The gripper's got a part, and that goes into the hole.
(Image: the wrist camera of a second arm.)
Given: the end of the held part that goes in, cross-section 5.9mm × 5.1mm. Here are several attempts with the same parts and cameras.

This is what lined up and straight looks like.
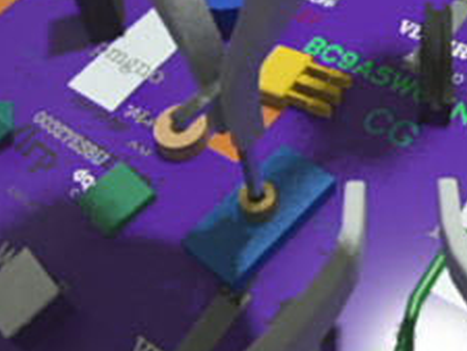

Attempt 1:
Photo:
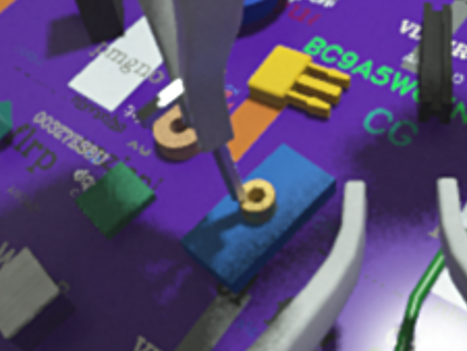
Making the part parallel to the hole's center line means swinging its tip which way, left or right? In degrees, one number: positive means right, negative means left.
-4
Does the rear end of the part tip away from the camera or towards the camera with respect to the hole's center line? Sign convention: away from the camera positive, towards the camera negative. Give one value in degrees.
+5

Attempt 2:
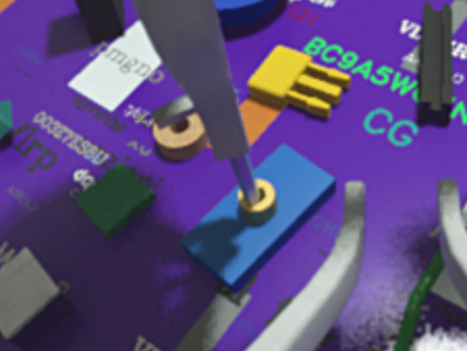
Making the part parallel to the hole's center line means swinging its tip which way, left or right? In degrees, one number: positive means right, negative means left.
-2
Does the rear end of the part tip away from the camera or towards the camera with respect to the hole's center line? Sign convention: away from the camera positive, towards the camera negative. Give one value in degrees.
0

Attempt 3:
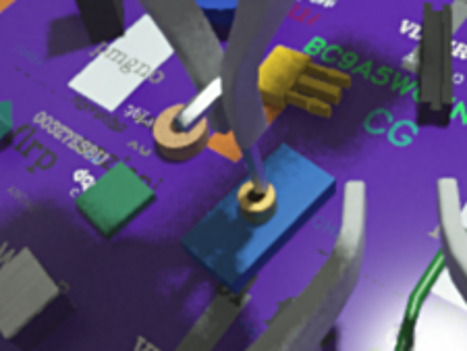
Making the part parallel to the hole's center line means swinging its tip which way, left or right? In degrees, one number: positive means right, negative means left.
-3
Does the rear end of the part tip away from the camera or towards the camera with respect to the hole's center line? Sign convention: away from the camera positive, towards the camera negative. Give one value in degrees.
0

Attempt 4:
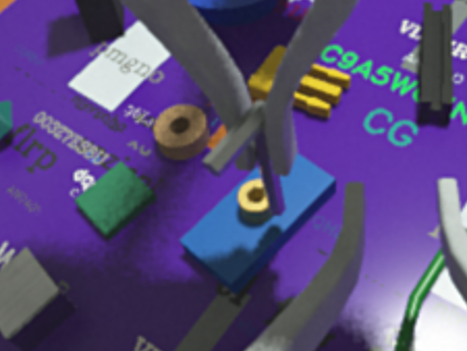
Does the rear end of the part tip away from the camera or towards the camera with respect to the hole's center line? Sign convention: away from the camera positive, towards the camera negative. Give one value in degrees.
-6

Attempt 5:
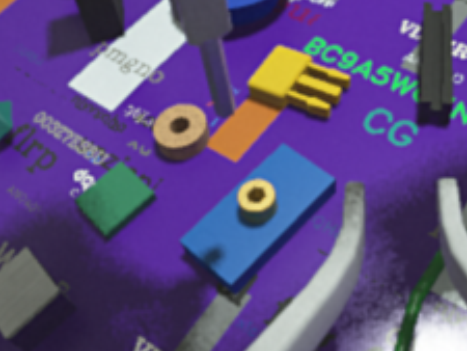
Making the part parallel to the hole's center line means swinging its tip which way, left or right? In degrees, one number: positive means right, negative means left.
0
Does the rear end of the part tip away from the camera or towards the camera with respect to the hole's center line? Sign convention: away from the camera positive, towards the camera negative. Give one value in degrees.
-1

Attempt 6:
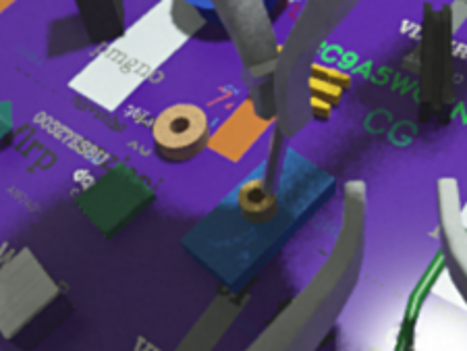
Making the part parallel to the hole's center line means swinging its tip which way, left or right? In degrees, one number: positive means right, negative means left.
+17
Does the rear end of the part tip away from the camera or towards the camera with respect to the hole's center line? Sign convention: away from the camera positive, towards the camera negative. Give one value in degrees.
+7
